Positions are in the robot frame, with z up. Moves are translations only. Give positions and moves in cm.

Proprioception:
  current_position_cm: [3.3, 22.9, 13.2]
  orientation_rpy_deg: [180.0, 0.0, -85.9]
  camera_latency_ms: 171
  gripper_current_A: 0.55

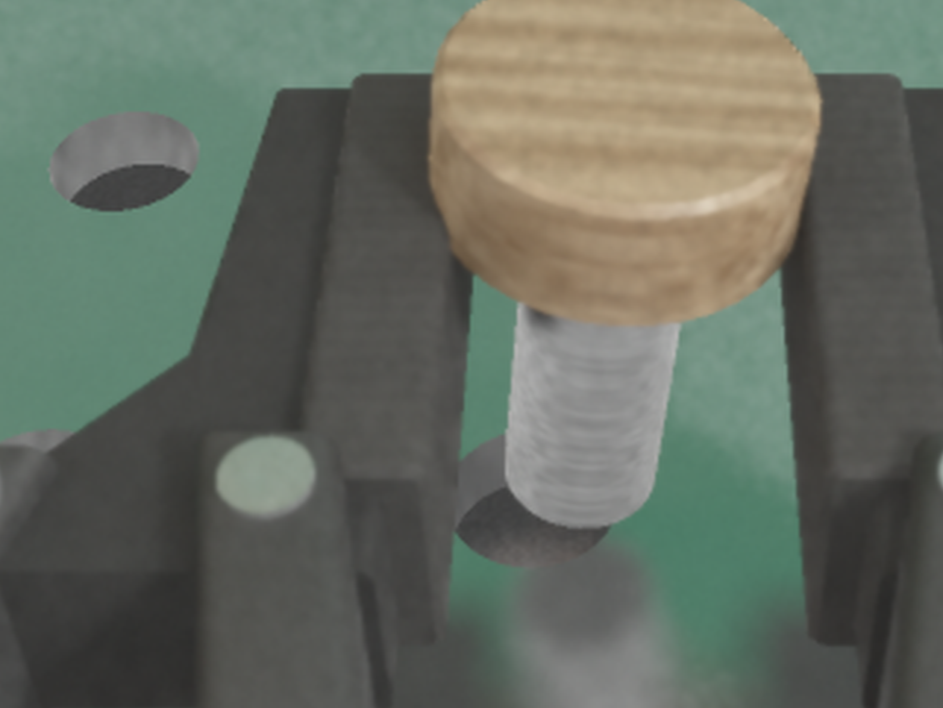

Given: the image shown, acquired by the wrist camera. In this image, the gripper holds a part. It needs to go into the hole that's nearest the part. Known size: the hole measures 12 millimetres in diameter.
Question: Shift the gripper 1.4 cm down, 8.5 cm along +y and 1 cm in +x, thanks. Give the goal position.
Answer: [4.3, 31.4, 11.8]
